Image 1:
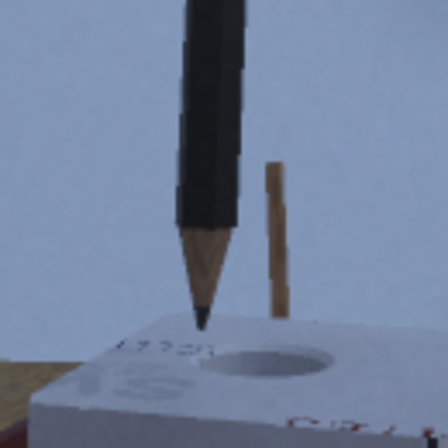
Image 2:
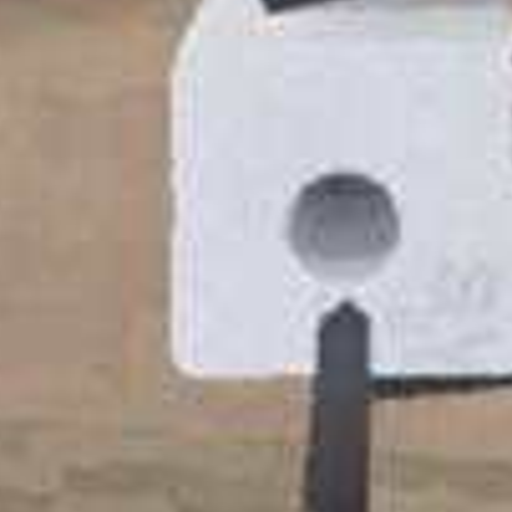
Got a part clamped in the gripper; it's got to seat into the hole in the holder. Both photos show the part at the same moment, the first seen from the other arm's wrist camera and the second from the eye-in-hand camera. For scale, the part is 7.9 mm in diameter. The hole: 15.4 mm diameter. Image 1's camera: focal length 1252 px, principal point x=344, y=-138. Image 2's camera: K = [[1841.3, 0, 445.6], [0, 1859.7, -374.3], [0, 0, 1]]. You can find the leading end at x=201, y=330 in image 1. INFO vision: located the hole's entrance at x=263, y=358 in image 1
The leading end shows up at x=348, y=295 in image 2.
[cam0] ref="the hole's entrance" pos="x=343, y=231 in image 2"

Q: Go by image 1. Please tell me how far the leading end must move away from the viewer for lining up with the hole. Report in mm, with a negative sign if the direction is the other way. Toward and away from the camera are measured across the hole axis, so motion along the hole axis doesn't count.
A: -1.4

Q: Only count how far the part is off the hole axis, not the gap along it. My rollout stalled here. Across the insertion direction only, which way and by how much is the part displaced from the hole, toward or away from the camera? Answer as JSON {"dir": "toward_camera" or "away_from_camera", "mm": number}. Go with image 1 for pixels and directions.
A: {"dir": "away_from_camera", "mm": 1.4}

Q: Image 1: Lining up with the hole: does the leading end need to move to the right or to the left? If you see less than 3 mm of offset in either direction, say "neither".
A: right

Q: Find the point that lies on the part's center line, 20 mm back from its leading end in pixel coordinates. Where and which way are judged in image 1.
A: x=208, y=159

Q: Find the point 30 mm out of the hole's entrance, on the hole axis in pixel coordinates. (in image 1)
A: x=272, y=101

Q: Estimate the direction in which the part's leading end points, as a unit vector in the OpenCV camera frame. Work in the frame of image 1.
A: [-0.03, 0.99, -0.15]

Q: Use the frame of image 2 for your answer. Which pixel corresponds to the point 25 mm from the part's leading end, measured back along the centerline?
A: x=343, y=372

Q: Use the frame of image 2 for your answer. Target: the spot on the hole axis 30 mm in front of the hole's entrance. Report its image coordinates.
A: x=338, y=315

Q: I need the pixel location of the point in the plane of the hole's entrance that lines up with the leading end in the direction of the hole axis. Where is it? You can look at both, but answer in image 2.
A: x=348, y=288

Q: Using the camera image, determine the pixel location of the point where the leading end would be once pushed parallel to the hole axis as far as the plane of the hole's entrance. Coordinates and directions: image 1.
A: x=200, y=355
